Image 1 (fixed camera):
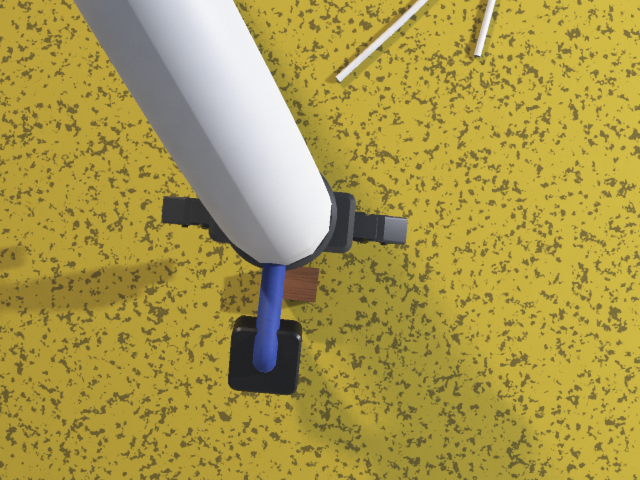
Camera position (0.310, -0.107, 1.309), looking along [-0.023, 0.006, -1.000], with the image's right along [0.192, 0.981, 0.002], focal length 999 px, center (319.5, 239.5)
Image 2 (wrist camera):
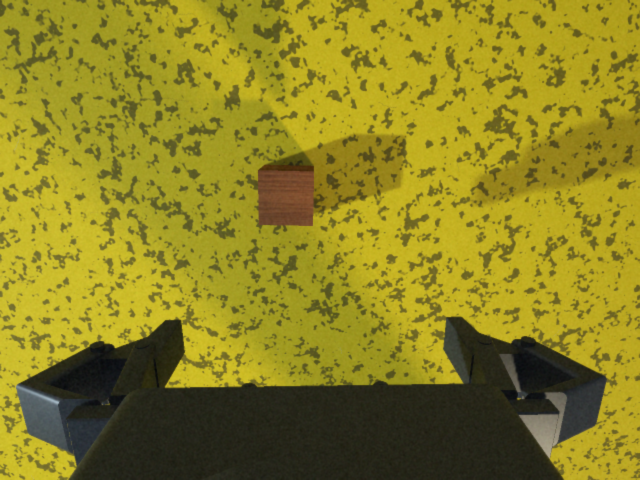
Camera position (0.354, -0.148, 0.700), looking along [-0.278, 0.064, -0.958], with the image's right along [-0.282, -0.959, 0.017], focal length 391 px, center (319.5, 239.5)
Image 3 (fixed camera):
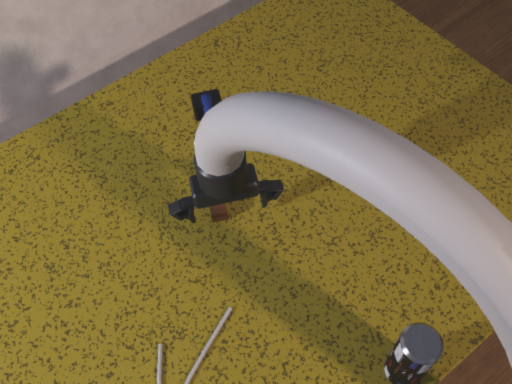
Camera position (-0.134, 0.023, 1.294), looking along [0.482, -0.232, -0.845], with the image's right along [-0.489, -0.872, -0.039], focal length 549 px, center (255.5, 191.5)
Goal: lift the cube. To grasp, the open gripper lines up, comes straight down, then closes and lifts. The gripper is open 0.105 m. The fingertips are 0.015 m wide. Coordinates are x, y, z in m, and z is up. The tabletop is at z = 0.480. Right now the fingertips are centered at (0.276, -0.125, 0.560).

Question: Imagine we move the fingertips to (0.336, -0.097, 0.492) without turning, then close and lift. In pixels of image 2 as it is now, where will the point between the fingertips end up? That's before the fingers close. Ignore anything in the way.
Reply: (230, 185)

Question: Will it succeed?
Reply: Yes
